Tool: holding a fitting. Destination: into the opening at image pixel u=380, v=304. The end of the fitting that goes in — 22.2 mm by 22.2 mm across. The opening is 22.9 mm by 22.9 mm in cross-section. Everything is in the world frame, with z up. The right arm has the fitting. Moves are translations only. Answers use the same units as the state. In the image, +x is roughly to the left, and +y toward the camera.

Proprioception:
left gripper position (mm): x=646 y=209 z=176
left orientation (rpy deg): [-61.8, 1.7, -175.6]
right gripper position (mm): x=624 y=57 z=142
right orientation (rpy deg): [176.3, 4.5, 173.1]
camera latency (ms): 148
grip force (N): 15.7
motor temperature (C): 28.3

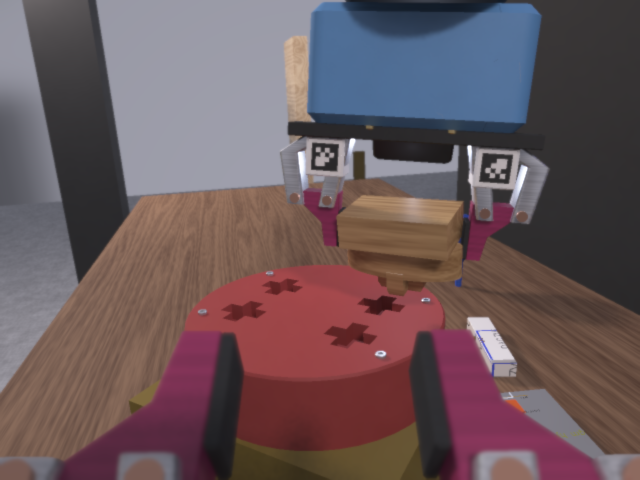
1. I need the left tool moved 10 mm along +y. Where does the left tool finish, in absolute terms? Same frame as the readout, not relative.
x=646 y=219 z=176

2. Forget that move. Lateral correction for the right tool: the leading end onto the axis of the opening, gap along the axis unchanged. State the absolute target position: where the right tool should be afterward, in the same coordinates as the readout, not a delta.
x=634 y=48 z=142
